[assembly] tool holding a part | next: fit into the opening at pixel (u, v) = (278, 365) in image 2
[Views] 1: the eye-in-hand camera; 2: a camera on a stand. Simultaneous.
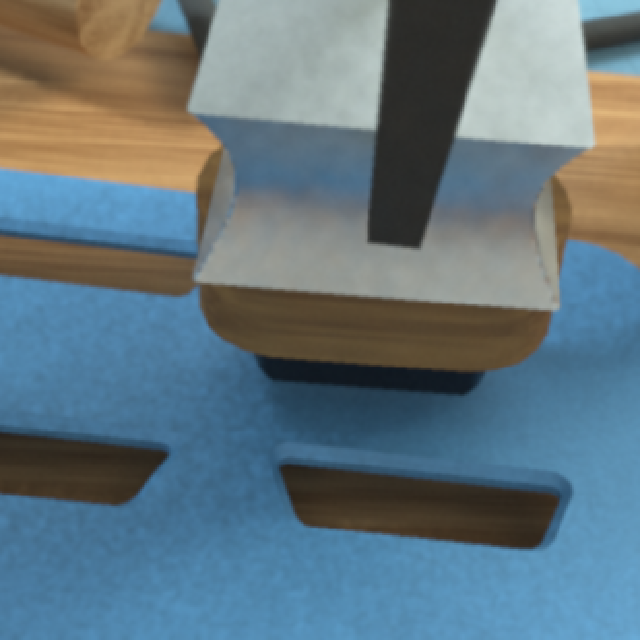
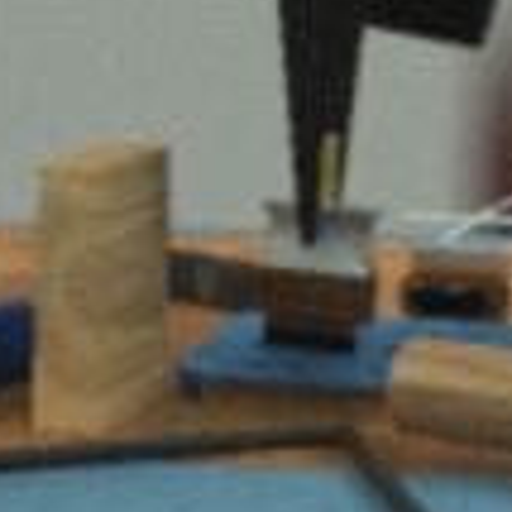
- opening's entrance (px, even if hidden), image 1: (426, 297)
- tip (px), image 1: (370, 361)
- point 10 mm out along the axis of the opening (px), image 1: (439, 228)
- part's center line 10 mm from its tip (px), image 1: (376, 294)
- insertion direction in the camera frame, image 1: [-0.15, 0.86, 0.49]
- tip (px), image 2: (310, 349)
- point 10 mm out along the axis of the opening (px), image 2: (279, 330)
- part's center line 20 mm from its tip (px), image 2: (317, 280)
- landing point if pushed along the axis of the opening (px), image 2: (309, 356)
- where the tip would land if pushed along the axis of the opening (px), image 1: (368, 376)
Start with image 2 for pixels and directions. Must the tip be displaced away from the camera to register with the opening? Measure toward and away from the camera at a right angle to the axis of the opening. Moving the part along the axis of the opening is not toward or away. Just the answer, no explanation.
no
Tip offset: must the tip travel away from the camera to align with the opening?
no
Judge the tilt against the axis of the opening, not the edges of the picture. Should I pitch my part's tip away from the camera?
Yes.
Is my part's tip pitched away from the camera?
No.
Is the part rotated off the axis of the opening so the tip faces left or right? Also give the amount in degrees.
4° left
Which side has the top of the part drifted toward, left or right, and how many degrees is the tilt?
Right, 4°
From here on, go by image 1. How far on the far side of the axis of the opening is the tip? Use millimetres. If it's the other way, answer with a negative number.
-14
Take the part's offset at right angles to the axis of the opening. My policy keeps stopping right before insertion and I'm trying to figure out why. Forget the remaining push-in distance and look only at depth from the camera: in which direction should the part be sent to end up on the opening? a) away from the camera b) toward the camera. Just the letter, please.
a
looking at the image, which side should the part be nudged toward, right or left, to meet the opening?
right
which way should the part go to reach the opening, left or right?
right
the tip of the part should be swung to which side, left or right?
left
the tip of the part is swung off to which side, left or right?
right
